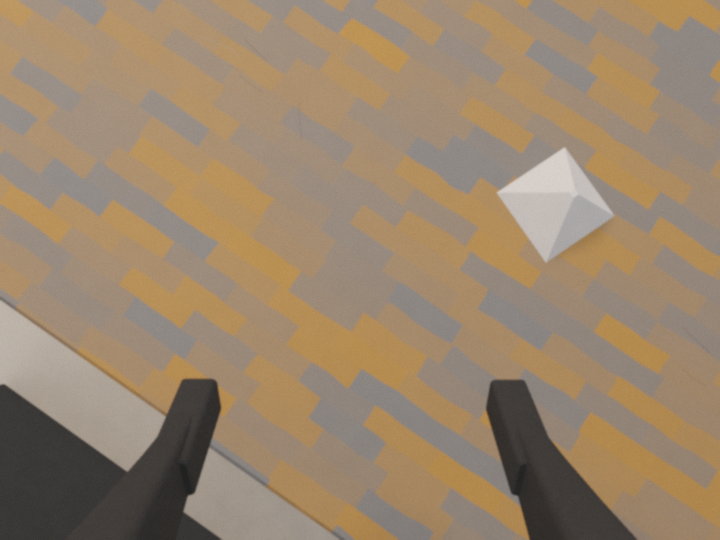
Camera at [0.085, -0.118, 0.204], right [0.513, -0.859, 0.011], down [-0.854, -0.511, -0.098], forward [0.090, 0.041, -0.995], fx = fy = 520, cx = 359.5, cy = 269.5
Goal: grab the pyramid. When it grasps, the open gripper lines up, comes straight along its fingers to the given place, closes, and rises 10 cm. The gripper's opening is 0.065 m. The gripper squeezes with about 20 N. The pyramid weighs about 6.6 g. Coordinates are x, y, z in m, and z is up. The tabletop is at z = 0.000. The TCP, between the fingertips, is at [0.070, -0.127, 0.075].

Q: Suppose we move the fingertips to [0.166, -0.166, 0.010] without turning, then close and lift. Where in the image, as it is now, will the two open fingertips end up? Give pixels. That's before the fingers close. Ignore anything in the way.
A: [486, 202] and [656, 203]

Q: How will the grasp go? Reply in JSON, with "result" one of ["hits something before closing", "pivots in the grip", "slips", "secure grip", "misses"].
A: {"result": "slips"}

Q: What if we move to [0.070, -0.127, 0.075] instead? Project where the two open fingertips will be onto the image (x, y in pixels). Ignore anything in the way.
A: [221, 391] and [488, 392]

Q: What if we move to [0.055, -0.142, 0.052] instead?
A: [257, 454] and [487, 455]

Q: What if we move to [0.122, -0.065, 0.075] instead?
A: [124, 89] and [377, 91]

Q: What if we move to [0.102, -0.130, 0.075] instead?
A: [302, 287] and [563, 289]
